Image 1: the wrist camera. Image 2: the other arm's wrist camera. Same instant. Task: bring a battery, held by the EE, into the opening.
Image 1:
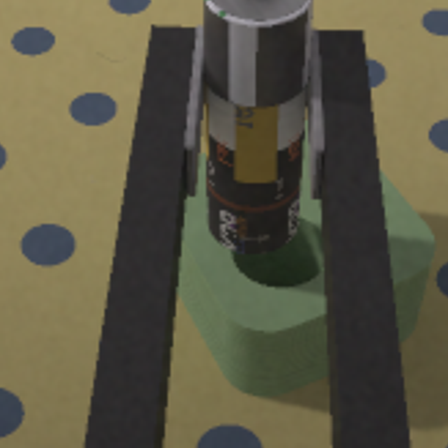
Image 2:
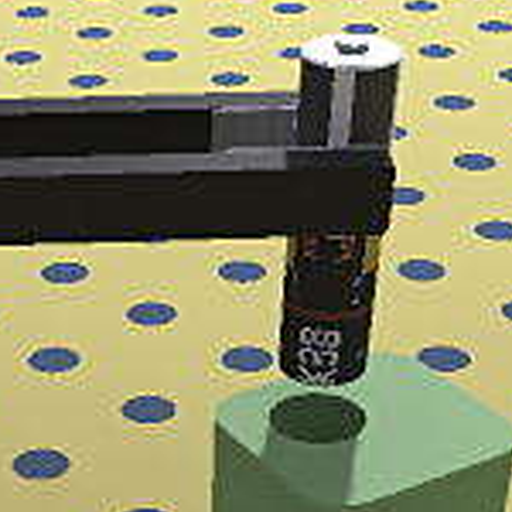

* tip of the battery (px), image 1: (252, 221)
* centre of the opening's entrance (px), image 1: (280, 249)
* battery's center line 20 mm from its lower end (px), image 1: (254, 142)
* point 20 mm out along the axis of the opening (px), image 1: (284, 177)
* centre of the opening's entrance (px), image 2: (317, 417)
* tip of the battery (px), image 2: (321, 366)
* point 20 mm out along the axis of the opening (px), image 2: (326, 304)
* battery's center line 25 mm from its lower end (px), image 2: (336, 218)
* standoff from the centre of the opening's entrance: 6.9 mm
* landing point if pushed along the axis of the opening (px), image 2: (318, 403)
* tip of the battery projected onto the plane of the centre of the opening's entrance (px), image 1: (252, 245)

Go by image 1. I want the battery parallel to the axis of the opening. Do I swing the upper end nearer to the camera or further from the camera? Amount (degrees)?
nearer, 1 deg

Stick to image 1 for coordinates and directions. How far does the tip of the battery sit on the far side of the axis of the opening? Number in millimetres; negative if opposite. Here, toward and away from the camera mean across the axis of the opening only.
0.8

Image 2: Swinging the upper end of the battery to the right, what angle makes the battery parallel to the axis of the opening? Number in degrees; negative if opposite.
-1

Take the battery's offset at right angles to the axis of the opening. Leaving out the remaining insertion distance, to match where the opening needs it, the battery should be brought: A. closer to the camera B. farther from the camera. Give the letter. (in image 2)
A

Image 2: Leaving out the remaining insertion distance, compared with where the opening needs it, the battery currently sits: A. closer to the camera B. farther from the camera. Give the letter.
B
